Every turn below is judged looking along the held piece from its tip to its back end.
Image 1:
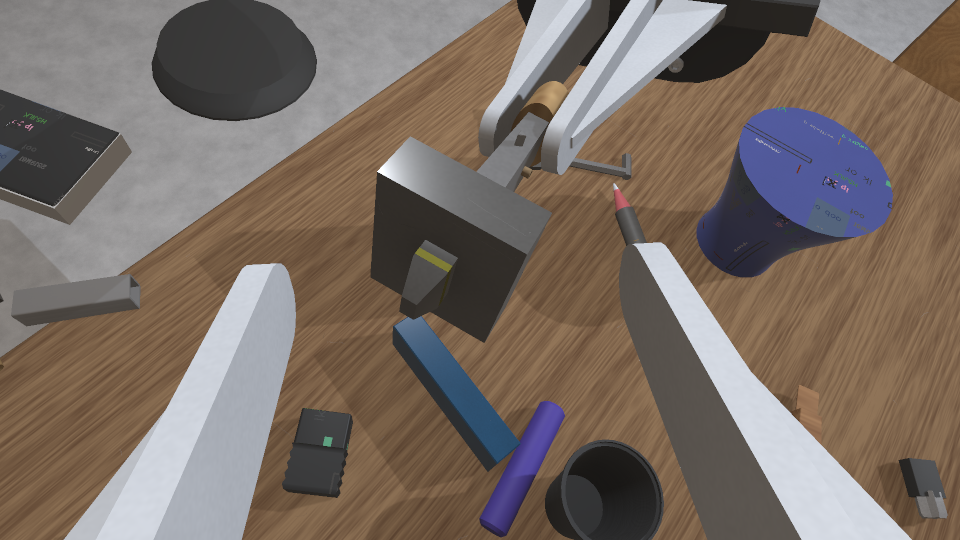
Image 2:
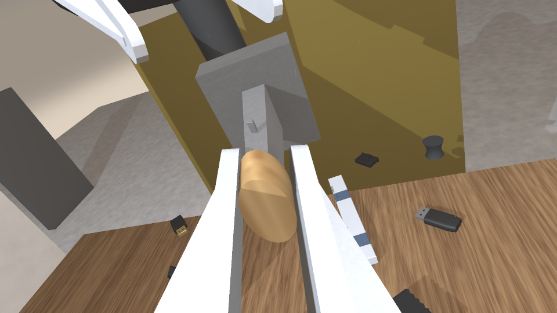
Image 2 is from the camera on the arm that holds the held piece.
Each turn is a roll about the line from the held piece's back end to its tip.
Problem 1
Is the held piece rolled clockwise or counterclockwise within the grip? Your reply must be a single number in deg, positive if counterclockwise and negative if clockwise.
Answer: -18

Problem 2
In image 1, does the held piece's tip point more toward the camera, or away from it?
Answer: Toward
